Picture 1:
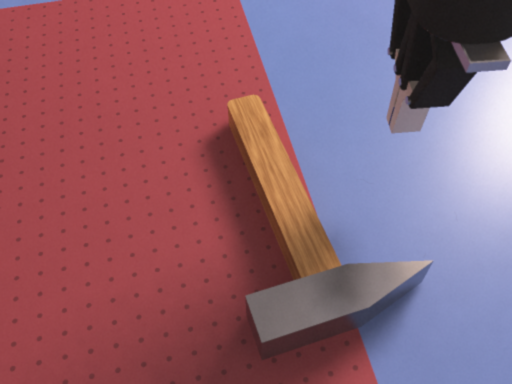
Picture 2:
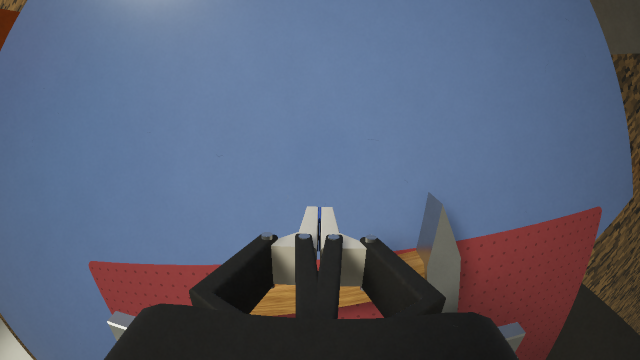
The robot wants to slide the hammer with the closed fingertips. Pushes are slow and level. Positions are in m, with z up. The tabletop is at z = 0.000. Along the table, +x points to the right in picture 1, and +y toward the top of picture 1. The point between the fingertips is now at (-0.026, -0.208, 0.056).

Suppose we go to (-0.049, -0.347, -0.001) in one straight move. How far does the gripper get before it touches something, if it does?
About 0.085 m
